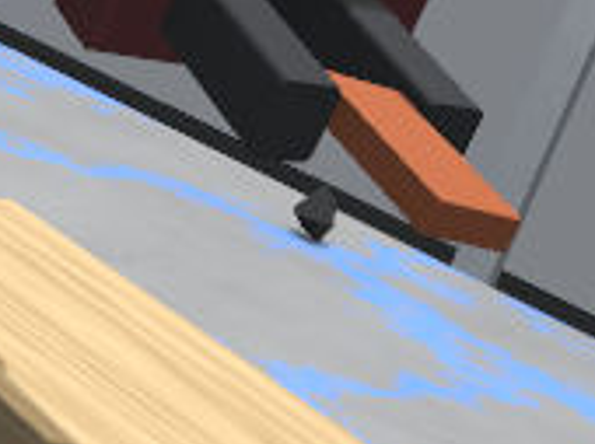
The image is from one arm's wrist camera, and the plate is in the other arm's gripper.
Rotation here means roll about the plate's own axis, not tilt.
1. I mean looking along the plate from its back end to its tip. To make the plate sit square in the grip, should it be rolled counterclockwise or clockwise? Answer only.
clockwise
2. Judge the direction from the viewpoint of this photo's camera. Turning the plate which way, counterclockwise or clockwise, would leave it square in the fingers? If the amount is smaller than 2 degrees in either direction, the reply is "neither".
counterclockwise
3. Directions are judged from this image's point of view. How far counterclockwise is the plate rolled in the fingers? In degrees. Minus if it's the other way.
-6
